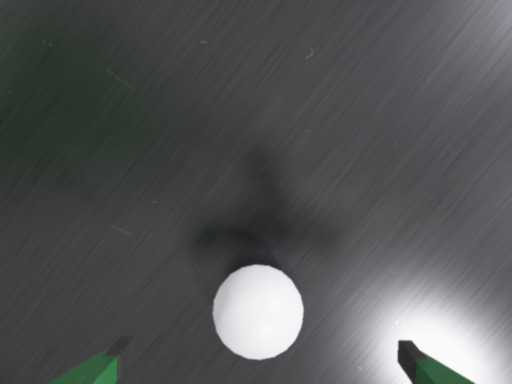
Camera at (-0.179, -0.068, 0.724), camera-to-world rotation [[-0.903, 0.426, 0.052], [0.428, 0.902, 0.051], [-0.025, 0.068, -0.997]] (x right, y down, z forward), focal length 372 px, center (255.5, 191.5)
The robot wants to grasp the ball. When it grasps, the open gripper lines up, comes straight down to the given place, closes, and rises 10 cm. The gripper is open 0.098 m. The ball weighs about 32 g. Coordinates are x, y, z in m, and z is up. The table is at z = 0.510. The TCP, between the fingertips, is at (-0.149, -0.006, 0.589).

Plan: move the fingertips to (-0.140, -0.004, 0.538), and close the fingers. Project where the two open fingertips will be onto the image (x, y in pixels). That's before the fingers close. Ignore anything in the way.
(155, 310) and (346, 312)

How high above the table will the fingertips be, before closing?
0.028 m

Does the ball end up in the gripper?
Yes

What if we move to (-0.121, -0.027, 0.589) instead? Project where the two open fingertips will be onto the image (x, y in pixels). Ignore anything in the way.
(44, 331) and (303, 334)

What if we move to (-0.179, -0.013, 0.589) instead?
(199, 300) and (465, 302)

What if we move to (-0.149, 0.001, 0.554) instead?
(167, 326) and (377, 329)
